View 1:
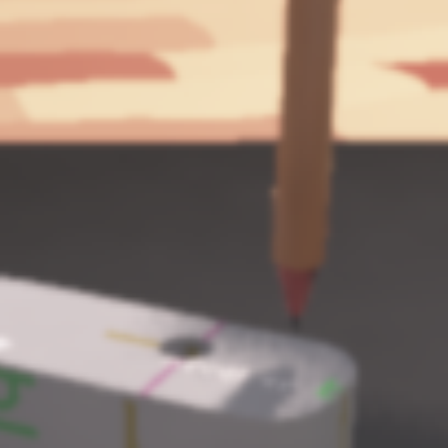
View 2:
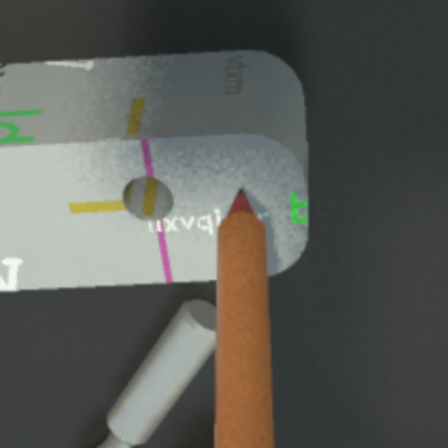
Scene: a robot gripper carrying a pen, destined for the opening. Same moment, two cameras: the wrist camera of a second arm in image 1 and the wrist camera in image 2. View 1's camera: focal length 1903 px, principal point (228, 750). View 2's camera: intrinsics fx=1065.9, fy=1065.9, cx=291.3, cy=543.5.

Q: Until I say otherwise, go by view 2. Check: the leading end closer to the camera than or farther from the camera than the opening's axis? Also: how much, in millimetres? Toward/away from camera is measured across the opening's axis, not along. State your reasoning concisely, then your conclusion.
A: View 2: leading end at (240, 190), opening at (148, 199)
View 1: leading end at (294, 329), opening at (186, 347)
Let g be the gap along the axis, d the offset away from view 2's camera, and s the offset to the right in view 2
s ≈ 17.2 mm
In view 2 it looks -5.0 mm out along the axis: 0.55 g + 0.84 d - 0.06 s = -5.0
In view 1 it looks 3.2 mm out along the axis: 0.91 g - 0.33 d - 0.26 s = 3.2
Solving: g = 5.4 mm, d = -8.3 mm
Answer: Closer, 8.3 mm
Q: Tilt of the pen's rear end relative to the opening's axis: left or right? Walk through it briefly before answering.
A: Leading end at (240, 190)
50 mm back along its center line: (243, 376)
If it were straight, that would be at (231, 368)
The difference has a component of 13.4 px right
At about 6.38 px/mm, that's 13.4 / 6.38 = 2.1 mm
Its rear end leans asin(2.1 / 50) = 2° that way, so its leading end points left
Answer: Right
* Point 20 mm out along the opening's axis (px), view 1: (186, 238)
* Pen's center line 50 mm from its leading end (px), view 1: (311, 35)
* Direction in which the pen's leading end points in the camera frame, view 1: [-0.03, 0.77, 0.63]
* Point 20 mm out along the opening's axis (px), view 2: (138, 261)
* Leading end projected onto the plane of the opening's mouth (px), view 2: (241, 174)
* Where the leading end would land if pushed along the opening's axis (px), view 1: (293, 358)
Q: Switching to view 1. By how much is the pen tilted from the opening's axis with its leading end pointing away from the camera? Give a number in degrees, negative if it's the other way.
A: +3
